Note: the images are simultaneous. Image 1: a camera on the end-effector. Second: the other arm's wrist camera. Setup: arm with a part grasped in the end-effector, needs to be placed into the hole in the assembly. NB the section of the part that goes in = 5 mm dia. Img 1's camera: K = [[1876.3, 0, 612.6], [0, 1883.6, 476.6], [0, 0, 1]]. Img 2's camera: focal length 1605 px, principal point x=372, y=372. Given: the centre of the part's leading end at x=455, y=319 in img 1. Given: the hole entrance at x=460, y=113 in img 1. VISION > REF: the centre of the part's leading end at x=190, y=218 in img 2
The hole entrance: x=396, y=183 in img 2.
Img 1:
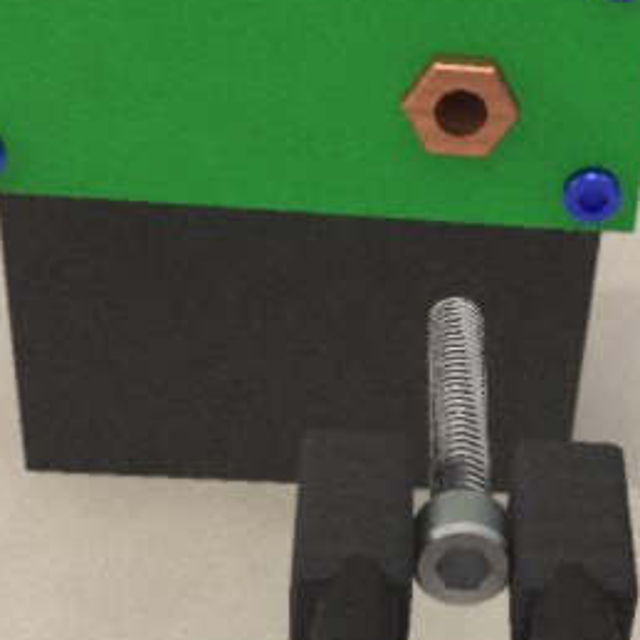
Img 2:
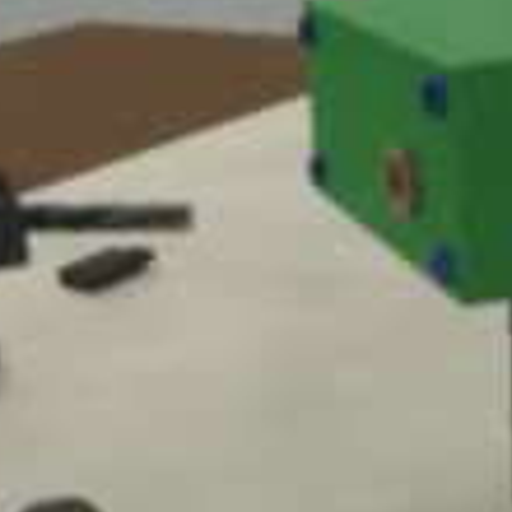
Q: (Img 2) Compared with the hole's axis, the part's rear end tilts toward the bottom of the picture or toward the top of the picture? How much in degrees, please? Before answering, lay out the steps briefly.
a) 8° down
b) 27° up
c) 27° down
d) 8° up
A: Tip at x=190, y=218
20 mm back along its center line: x=63, y=218
If it were straight, that would be at x=64, y=236
The difference has a component of 18.1 px toward the top of the picture
At about 6.55 px/mm, that's 18.1 / 6.55 = 2.8 mm
Its rear end leans asin(2.8 / 20) = 8° that way, so its tip points toward the bottom of the picture
So: d
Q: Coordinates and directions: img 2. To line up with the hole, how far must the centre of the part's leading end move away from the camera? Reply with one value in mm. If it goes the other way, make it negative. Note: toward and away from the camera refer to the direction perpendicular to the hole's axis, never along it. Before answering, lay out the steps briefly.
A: Img 2: tip at x=190, y=218, hole at x=396, y=183
Img 1: tip at x=455, y=319, hole at x=460, y=113
Let g be the gap along the axis, d the offset away from img 2's camera, and s the offset downward in img 2
s ≈ 0.7 mm
In img 2 it looks 32.8 mm out along the axis: 0.95 g + 0.32 d = 32.8
In img 1 it looks -0.8 mm across the axis (right is positive): -0.98 d + 0.2 s = -0.8
Solving: g = 34.2 mm, d = 1.0 mm
So: -1.0
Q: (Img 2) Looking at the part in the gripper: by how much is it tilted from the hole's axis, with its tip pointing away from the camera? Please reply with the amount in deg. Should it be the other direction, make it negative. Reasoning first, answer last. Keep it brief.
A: If it were straight, the part would be seen about 79° from end-on
It's seen about 77° from end-on
Its rear end leans 79 - 77 = 2° nearer to the camera, so its tip points further from the camera
So: 2
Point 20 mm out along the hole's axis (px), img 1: x=462, y=222
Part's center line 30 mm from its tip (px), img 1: x=461, y=506
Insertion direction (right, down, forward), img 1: [-0.07, -0.67, 0.74]
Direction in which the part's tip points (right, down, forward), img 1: [-0.08, -0.56, 0.83]
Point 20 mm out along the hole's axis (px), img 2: x=278, y=200
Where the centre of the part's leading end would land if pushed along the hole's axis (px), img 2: x=395, y=187
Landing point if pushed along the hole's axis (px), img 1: x=453, y=120
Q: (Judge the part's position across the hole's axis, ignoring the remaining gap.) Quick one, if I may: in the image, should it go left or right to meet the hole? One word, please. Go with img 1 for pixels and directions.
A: right
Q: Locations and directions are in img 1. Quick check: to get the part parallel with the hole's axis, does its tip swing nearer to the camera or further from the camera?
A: Nearer
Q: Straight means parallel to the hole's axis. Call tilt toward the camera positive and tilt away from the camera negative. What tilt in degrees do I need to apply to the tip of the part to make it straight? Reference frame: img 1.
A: +8°
